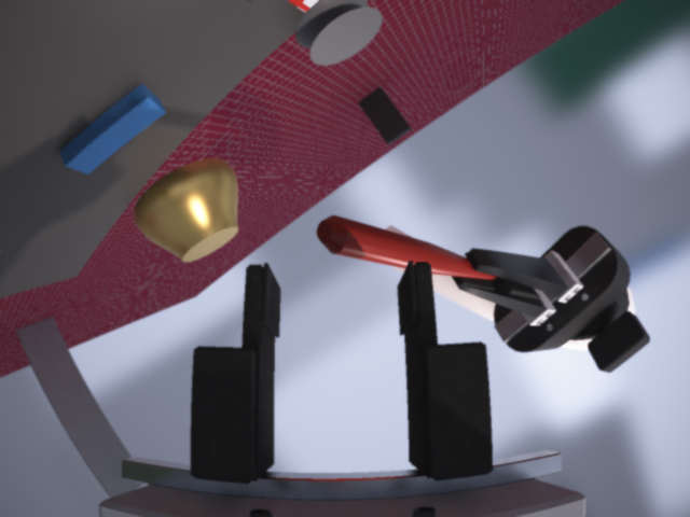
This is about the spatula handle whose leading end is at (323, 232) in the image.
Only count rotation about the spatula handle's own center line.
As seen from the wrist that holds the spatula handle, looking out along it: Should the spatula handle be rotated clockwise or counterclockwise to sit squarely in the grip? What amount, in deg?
Counterclockwise, 12°
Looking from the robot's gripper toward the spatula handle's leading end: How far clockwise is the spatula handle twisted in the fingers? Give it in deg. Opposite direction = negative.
12
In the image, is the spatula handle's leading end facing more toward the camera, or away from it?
Toward
